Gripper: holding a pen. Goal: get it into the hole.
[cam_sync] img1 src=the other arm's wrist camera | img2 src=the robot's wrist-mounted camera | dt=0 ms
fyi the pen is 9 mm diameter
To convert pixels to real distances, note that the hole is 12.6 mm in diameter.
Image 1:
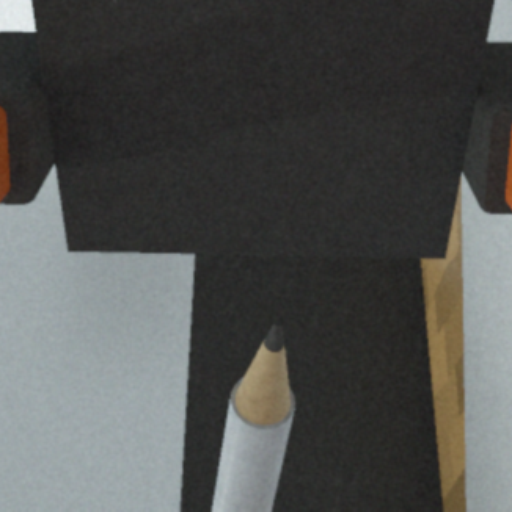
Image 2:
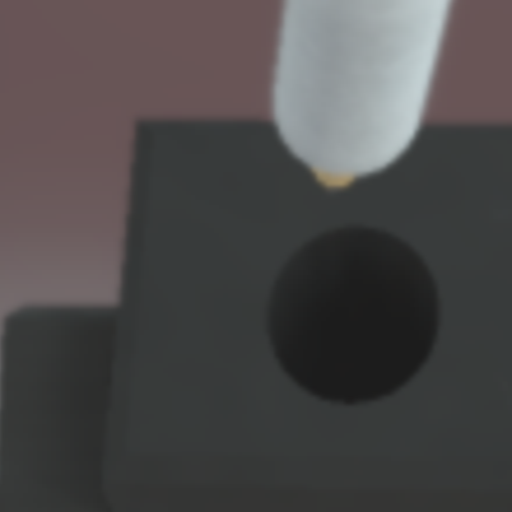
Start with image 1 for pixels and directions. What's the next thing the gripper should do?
Tilt the pen's back end 6° to the right, pivoting on its leading end. Then push it straight in.
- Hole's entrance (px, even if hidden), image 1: [278, 189]
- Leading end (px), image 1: [277, 323]
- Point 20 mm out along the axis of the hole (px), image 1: [273, 303]
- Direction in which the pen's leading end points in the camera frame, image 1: [0.12, -0.81, -0.57]
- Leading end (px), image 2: [331, 186]
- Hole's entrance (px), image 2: [353, 313]
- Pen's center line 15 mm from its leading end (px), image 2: [346, 109]
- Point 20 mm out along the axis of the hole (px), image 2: [343, 221]
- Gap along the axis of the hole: 25 mm
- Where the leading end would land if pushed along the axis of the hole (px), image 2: [345, 303]
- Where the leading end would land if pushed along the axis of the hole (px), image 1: [283, 185]
